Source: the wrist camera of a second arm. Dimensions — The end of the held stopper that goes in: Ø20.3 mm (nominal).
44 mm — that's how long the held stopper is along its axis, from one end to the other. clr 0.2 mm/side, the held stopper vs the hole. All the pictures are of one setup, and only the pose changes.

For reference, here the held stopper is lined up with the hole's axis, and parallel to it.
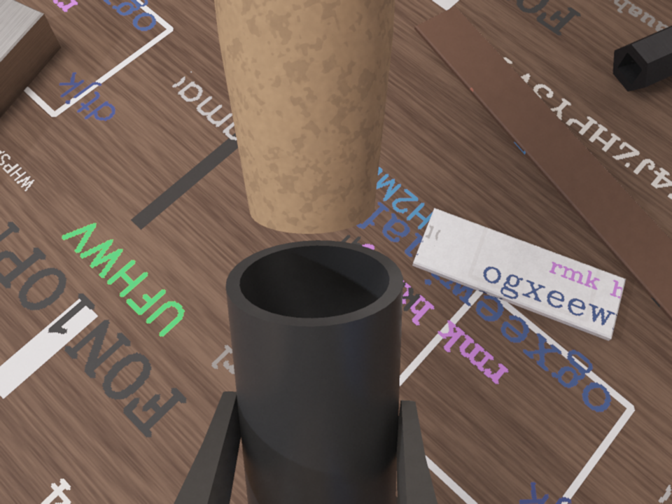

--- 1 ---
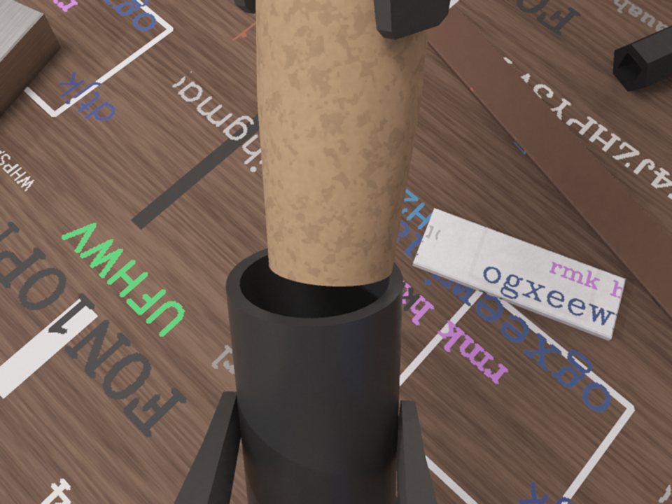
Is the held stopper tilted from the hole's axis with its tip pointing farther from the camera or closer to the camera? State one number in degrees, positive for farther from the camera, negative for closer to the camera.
-10.3

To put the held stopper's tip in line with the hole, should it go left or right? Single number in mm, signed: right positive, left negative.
-2.2

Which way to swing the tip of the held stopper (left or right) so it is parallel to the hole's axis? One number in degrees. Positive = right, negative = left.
4.0

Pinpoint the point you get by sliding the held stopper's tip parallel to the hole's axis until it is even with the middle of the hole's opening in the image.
[331, 286]

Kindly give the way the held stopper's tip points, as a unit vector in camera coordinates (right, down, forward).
[-0.05, 0.96, 0.27]

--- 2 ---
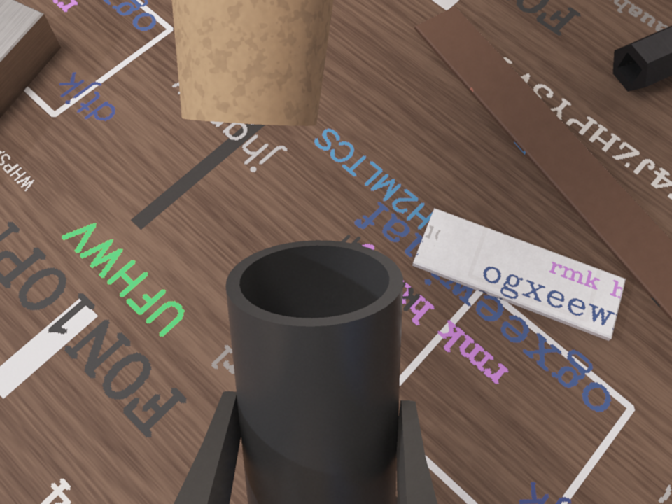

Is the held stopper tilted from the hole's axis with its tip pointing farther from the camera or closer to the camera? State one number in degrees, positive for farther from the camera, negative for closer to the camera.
-13.6

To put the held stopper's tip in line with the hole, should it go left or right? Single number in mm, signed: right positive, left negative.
7.3

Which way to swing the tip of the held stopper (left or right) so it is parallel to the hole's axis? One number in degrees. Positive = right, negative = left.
5.3

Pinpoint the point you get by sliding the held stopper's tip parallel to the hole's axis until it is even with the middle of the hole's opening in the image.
[261, 280]

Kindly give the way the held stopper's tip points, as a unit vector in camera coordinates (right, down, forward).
[-0.06, 0.98, 0.21]

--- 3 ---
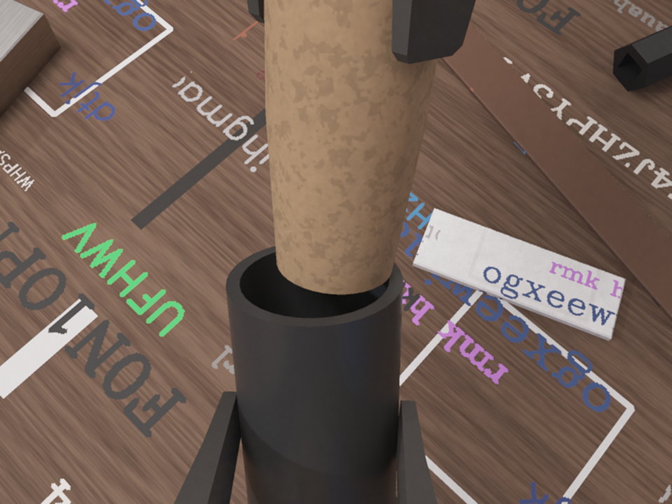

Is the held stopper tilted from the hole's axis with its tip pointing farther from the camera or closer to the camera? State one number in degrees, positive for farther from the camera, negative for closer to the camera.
2.8

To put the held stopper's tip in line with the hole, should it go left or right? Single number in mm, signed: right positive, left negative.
-2.8

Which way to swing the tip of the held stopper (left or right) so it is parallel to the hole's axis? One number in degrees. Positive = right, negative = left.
4.7

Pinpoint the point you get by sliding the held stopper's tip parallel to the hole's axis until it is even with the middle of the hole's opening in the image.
[334, 268]

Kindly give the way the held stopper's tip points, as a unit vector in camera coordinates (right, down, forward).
[-0.07, 0.87, 0.48]

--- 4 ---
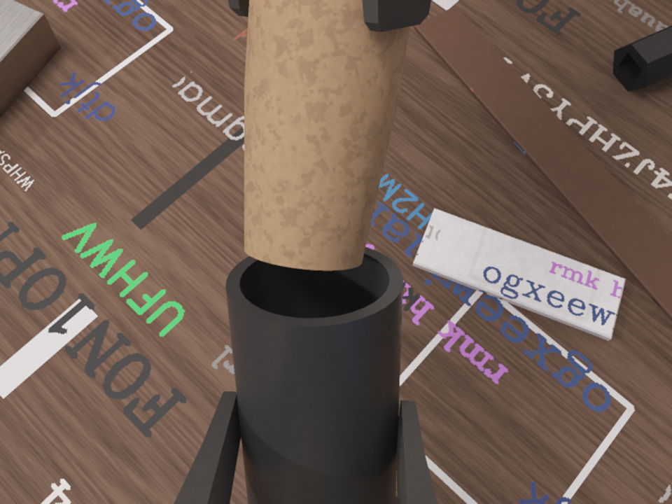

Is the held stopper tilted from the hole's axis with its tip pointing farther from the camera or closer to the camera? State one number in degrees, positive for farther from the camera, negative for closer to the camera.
-13.8

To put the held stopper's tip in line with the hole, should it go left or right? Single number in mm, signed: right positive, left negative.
1.4

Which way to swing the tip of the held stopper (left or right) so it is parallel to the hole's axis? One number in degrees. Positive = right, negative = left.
8.4

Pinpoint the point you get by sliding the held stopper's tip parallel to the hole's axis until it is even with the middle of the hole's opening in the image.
[304, 273]

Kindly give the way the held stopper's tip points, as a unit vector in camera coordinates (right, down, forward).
[-0.12, 0.97, 0.21]

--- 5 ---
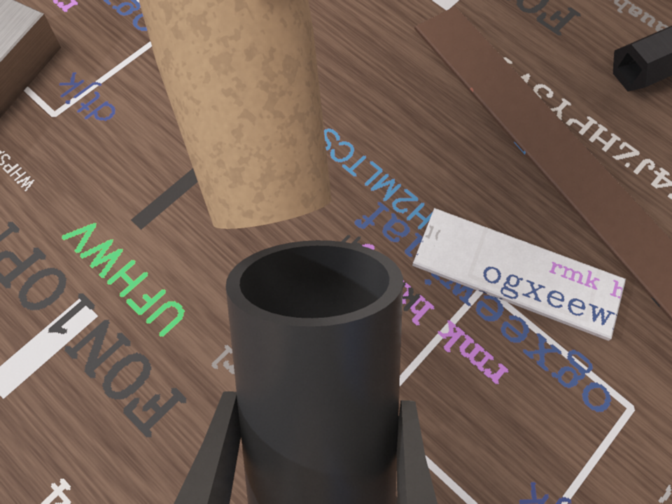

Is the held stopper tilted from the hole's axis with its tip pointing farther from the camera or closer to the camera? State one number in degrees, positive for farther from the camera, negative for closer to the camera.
-12.4

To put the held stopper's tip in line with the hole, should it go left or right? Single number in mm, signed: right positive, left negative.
5.3

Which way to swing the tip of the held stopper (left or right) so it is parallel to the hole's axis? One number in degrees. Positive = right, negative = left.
-9.3

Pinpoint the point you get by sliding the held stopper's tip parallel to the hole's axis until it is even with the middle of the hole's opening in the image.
[276, 270]

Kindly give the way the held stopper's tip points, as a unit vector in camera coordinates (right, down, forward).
[0.19, 0.95, 0.25]

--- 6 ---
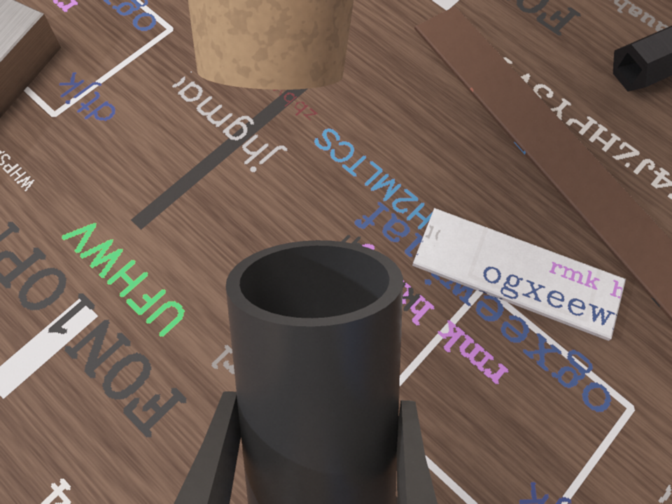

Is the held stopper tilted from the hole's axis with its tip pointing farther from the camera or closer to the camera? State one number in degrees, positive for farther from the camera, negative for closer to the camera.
0.0

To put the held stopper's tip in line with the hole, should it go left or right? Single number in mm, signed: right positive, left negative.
4.3

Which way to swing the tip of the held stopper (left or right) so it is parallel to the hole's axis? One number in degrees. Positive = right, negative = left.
3.7

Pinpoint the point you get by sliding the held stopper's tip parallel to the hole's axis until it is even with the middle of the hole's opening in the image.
[283, 293]

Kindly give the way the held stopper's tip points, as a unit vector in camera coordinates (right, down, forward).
[-0.05, 0.90, 0.44]

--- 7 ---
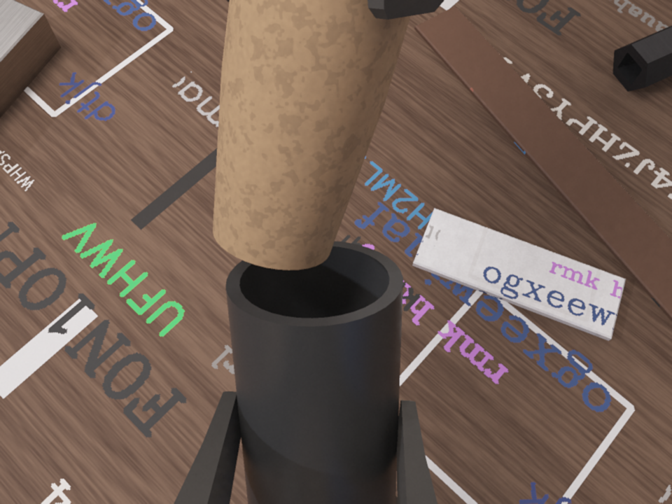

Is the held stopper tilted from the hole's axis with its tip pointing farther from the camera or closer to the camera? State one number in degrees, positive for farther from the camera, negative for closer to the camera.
2.8

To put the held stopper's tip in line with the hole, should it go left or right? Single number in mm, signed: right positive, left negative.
5.5

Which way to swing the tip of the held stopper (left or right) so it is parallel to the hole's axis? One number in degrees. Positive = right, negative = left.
13.6

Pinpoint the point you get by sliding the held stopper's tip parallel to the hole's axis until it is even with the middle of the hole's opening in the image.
[274, 271]

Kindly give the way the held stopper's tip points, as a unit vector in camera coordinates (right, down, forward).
[-0.23, 0.86, 0.46]
